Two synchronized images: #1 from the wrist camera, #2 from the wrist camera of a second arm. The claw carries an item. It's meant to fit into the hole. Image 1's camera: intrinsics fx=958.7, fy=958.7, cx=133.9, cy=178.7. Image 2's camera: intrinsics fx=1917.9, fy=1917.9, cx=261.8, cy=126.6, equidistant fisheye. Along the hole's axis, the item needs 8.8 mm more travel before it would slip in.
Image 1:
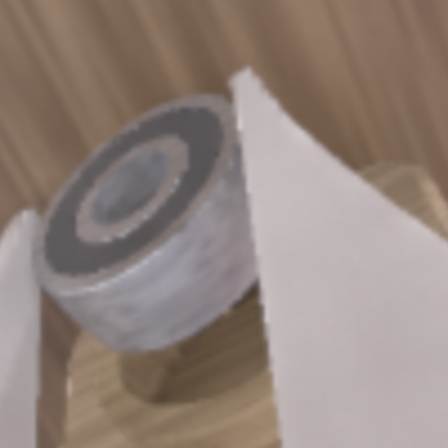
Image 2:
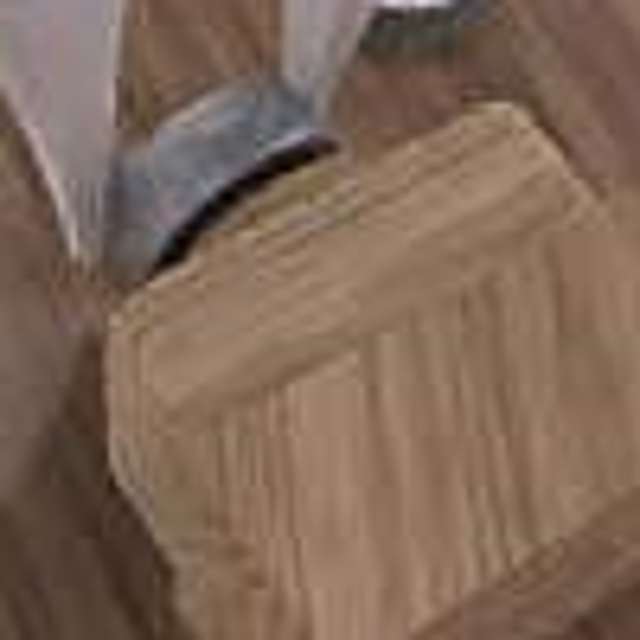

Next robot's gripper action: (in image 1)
Tilt the item's tail end 6 degrees to the right and 4 degrees away from the viewer, pivoting on its leading end. Move the item 3.0 mm toward the viewer. Then guide it straight in.
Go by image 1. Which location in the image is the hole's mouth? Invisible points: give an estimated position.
x=225, y=304
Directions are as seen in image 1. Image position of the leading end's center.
x=184, y=247
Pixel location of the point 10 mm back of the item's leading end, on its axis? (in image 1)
x=138, y=197
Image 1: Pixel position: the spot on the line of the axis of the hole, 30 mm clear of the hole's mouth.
x=97, y=128
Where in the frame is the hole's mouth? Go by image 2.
x=283, y=253
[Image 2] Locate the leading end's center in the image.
x=242, y=218
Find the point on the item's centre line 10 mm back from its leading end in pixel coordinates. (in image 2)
x=199, y=164
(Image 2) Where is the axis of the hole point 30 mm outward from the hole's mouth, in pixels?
x=166, y=93
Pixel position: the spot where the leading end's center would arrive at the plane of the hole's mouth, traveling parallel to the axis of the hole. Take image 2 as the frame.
x=277, y=266
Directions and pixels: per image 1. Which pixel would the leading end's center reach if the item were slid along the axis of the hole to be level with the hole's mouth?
x=219, y=294
